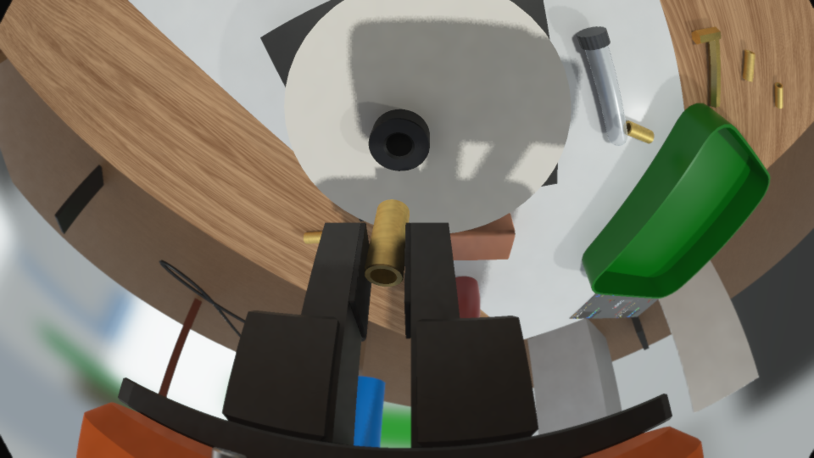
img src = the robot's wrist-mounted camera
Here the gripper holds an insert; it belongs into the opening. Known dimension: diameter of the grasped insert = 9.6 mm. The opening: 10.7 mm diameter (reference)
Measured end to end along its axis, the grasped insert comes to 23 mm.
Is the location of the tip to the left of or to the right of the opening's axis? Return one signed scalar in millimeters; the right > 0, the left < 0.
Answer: +1.7
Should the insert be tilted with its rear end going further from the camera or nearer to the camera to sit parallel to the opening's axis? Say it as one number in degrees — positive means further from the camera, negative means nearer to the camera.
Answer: -1
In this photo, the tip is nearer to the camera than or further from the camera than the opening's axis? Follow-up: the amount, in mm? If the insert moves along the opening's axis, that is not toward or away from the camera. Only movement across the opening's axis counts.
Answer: Nearer, 1.1 mm
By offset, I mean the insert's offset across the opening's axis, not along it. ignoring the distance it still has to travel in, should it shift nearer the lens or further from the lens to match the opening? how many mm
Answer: further from the lens, 1.1 mm
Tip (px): (393, 212)
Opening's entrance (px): (398, 146)
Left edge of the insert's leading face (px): (377, 209)
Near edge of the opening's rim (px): (400, 134)
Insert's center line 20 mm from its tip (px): (384, 267)
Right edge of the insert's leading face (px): (409, 214)
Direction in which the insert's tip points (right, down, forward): [0.06, -0.72, 0.69]
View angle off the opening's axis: 30°
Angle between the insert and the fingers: 4°
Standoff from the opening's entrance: 40.4 mm
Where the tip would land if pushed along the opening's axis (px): (403, 144)
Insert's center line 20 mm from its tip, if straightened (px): (385, 267)
